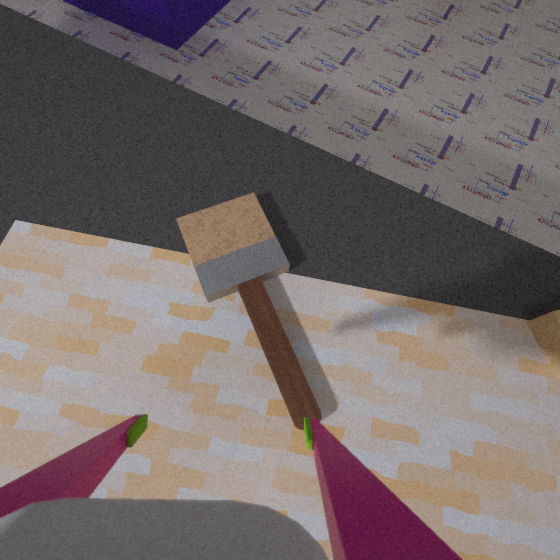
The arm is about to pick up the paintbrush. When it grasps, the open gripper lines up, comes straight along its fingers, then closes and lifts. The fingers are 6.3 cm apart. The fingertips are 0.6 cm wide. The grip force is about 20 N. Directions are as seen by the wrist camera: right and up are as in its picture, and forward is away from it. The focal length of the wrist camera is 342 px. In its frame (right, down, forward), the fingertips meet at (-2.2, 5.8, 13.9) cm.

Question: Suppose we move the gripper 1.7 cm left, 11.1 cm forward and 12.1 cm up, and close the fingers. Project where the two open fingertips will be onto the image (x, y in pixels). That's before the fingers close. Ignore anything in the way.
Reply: (183, 191) and (269, 194)

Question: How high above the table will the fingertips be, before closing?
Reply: 3.5 cm

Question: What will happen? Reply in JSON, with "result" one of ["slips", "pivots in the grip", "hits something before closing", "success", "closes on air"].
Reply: {"result": "closes on air"}

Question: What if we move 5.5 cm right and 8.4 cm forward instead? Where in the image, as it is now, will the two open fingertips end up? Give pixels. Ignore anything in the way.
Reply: (283, 367) and (380, 369)

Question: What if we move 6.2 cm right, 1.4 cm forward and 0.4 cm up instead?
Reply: (298, 399) and (439, 402)
